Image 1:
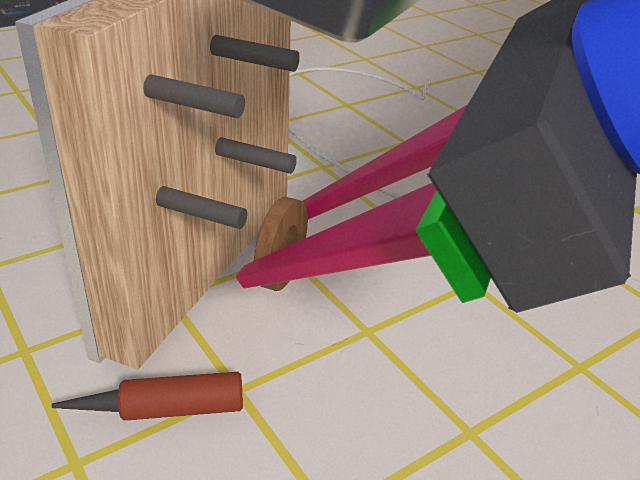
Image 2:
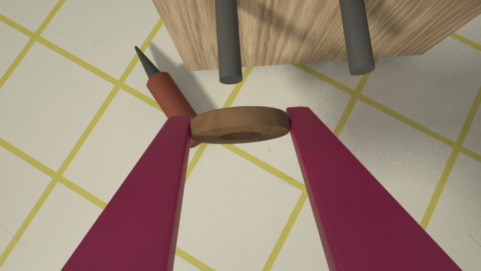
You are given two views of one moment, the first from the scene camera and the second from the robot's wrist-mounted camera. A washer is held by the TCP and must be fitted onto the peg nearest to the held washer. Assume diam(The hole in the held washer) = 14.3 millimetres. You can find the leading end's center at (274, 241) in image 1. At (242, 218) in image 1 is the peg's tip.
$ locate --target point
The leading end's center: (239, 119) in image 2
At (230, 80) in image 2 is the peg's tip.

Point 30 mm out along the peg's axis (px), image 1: (326, 242)
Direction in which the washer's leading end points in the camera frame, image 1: [-0.92, -0.25, 0.29]
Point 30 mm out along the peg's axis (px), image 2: (237, 179)
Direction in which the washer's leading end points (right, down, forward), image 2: [-0.07, -0.98, 0.18]
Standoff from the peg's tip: 11.0 mm
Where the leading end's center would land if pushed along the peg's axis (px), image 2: (237, 87)
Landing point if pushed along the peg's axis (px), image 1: (245, 233)
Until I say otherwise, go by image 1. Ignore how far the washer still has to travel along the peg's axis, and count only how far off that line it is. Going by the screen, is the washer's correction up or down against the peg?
The correction is up on the screen.
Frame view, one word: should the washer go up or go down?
up
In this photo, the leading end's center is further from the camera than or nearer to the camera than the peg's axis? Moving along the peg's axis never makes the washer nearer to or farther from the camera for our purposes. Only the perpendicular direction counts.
Further
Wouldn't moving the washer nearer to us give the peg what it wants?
Yes
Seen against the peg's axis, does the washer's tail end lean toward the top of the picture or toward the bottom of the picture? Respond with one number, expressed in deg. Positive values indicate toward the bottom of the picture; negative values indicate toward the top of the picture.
-1
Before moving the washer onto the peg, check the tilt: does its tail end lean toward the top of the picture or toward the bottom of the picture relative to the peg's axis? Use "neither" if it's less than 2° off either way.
neither
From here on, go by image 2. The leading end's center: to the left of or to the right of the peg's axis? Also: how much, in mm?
1.8 mm right
